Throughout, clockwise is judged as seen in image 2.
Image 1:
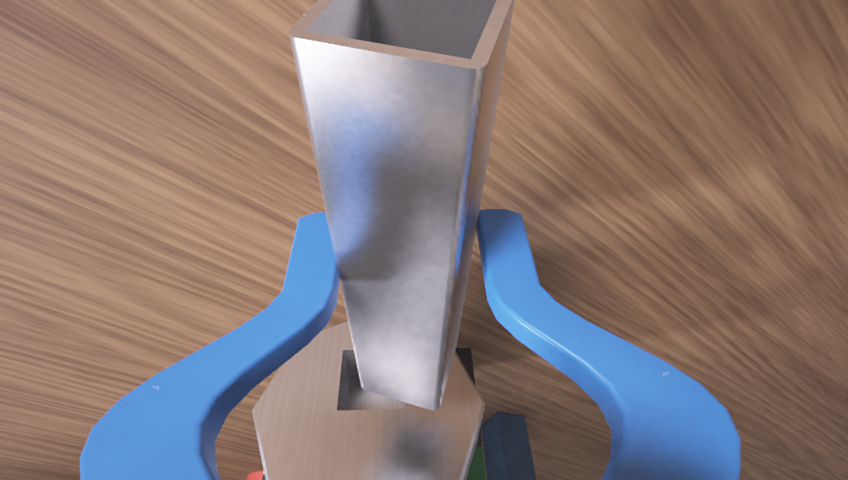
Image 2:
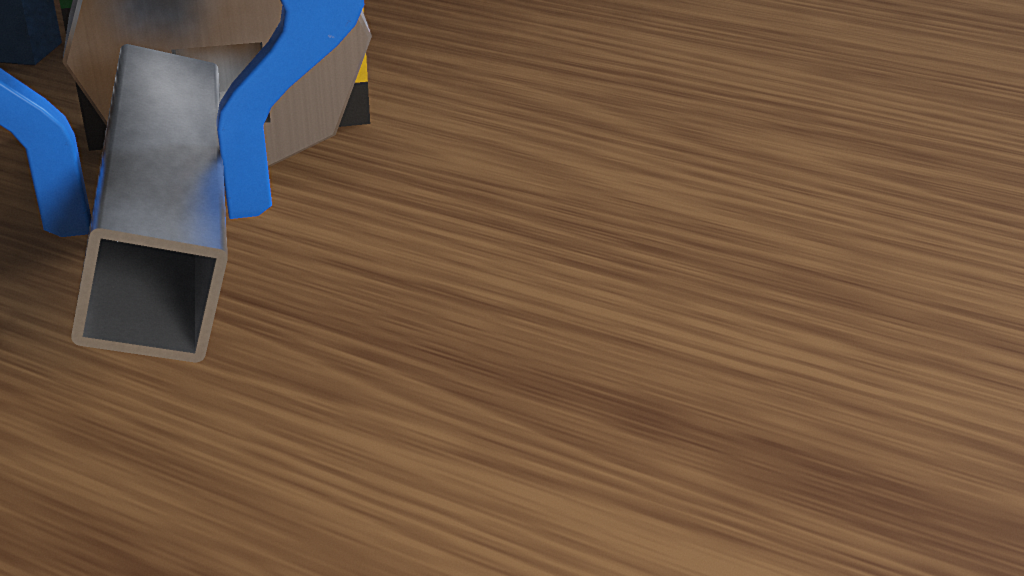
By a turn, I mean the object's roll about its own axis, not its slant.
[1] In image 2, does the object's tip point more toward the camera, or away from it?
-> away
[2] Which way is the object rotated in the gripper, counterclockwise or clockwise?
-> clockwise
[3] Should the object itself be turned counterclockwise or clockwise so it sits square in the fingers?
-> counterclockwise
